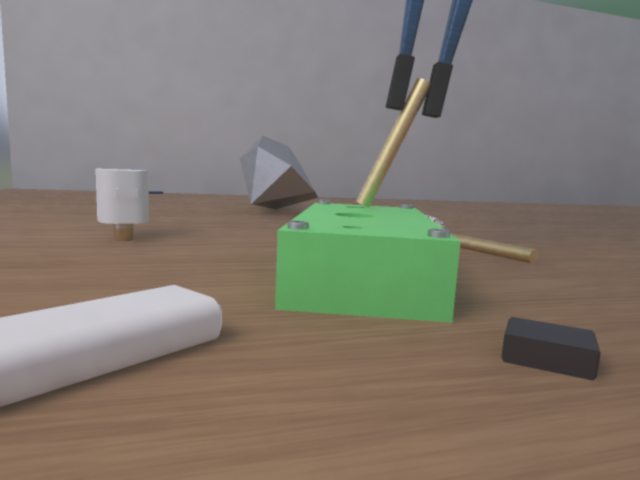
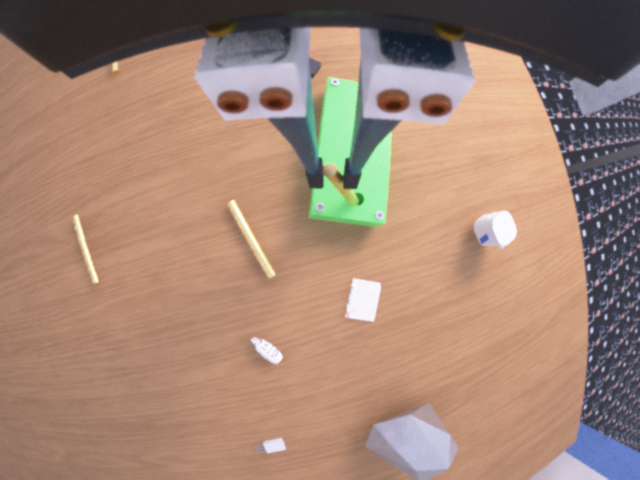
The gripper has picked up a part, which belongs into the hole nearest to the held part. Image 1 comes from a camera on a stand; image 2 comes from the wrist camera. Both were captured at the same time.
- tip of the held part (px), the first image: x=362, y=204
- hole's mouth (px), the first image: x=355, y=207
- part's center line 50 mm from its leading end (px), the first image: x=408, y=112
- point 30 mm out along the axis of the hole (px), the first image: x=359, y=147
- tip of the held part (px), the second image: x=353, y=201
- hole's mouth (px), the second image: x=357, y=198
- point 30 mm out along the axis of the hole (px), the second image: x=369, y=190
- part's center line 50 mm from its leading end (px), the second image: x=337, y=179
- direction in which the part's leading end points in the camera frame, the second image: [0.29, 0.11, 0.95]
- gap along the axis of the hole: 1.6 mm
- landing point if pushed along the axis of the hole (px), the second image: x=352, y=201
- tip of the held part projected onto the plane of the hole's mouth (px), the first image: x=362, y=207
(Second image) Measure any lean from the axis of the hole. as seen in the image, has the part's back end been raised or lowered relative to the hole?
it's been raised.
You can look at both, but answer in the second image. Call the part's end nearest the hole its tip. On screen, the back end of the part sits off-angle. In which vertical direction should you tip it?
Down
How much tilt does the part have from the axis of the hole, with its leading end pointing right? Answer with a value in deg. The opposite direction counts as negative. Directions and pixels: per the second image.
23
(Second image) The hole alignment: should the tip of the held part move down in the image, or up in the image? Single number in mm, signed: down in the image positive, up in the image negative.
-2.1
